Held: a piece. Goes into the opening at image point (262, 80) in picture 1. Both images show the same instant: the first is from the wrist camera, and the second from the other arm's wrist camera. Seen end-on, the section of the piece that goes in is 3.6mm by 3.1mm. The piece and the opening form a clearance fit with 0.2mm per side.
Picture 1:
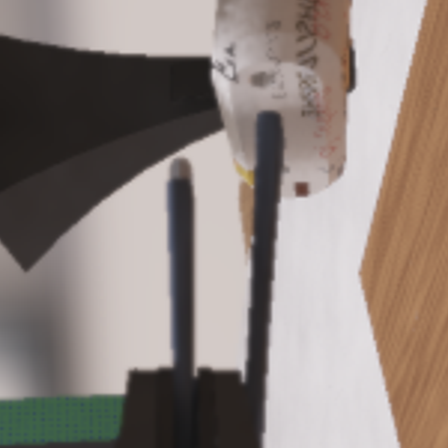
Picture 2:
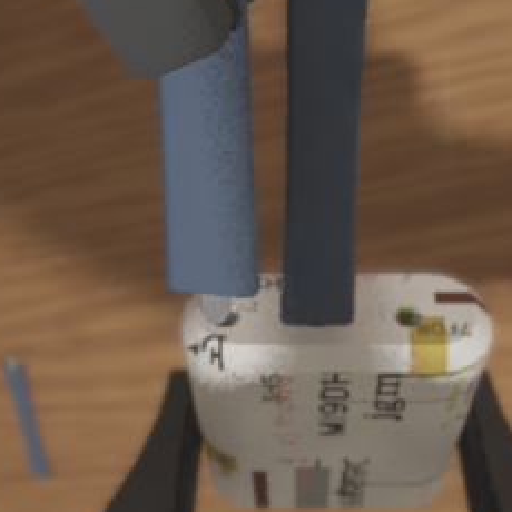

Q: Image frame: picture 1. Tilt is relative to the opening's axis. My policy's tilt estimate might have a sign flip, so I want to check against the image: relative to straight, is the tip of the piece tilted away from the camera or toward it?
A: The tip is tilted toward the camera.
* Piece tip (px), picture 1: [180, 160]
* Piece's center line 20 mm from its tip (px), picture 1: [182, 307]
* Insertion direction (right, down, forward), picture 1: [0.08, -0.97, 0.23]
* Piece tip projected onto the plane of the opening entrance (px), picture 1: [186, 85]
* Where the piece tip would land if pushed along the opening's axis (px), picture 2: [224, 379]

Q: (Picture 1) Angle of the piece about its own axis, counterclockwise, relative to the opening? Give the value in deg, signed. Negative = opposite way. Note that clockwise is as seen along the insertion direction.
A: -6

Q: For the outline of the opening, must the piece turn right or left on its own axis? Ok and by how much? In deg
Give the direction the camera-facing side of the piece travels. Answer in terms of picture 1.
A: 6 deg left
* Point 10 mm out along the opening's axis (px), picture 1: [258, 149]
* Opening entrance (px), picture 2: [225, 316]
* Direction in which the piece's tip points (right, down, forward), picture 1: [-0.01, -0.98, 0.20]
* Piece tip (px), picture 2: [215, 317]

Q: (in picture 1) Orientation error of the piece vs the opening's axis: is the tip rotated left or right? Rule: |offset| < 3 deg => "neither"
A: Left
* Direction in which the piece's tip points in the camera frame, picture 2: [-0.05, 0.63, 0.78]

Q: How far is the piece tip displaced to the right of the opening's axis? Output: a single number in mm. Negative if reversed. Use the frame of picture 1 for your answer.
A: -9.9

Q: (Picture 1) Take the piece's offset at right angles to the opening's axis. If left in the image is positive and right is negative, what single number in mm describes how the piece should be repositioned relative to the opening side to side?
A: -9.9 mm

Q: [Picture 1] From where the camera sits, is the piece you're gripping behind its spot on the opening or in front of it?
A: Behind

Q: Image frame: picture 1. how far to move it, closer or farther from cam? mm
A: closer, 2.2 mm
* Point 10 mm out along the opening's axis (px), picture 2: [218, 258]
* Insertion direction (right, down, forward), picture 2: [0.00, 0.56, 0.83]

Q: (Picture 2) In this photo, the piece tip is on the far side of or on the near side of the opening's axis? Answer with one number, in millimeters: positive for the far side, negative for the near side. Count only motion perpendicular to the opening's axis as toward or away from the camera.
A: -10.0

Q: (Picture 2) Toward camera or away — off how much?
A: 10.0 mm toward the camera.

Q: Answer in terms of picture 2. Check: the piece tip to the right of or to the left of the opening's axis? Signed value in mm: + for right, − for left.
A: -1.2

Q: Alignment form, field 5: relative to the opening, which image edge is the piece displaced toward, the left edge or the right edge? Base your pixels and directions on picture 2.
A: Left edge
